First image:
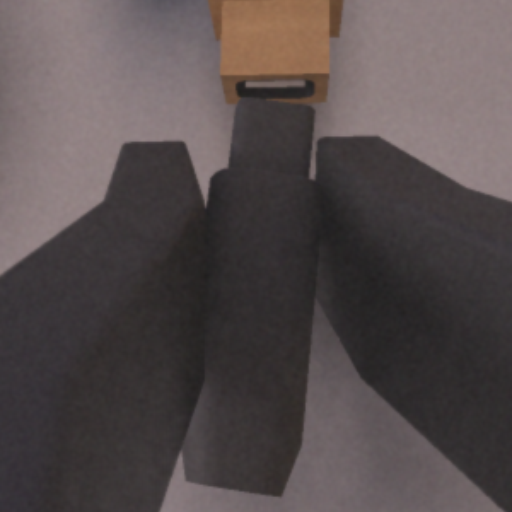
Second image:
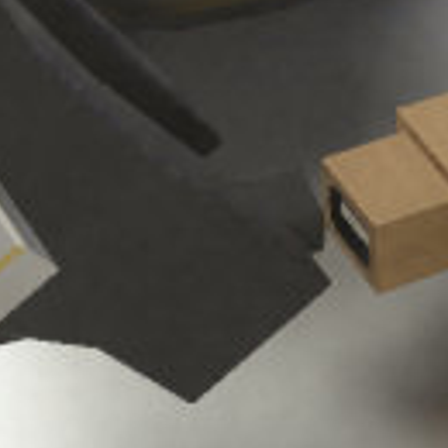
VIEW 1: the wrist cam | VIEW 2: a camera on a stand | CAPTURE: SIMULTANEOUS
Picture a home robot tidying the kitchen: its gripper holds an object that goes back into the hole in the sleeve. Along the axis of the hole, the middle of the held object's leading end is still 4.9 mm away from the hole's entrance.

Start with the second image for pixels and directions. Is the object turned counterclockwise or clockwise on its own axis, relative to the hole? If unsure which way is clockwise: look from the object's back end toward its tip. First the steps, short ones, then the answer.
Across its tip, its midline runs from [296, 177] to [326, 239]
Matched to the hole, that would run from [296, 182] to [326, 233]
So it's rolled about 11° clockwise
Final answer: Clockwise

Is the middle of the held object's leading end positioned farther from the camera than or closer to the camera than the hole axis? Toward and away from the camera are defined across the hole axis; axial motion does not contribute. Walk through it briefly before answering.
The second image: tip at [311, 207], hole at [349, 226]
The first image: tip at [274, 109], hole at [275, 89]
Let g be the gap along the axis, d the offset away from the second image's camera, and s the offset downward in the second image
s ≈ -3.6 mm
In the second image it looks 3.5 mm out along the axis: 0.95 g + 0.32 d = 3.5
In the first image it looks 0.0 mm across the axis (right is positive): -0.72 d + 0.69 s = 0.0
Solving: g = 4.8 mm, d = -3.4 mm
Final answer: Closer

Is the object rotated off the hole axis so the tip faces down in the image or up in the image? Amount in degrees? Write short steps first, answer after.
Tip at [311, 207]
10 mm back along its center line: [230, 226]
If it were straight, that would be at [233, 234]
The difference has a component of 7.7 px up in the image
At about 8.56 px/mm, that's 7.7 / 8.56 = 0.9 mm
Its back end leans asin(0.9 / 10) = 5° that way, so its tip points down in the image
Final answer: 5 degrees down
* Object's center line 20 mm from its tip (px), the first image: [258, 256]
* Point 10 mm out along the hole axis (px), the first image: [274, 157]
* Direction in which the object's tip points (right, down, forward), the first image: [0.15, -0.94, 0.29]
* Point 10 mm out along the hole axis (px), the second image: [273, 252]
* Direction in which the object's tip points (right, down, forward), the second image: [0.92, -0.22, 0.34]
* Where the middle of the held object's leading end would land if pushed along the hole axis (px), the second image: [348, 195]
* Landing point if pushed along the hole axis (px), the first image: [275, 75]

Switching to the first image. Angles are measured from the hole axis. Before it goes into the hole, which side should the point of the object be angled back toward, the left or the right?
It should be angled back toward the left.

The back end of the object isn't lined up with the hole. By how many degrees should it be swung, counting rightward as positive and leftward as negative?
+5°
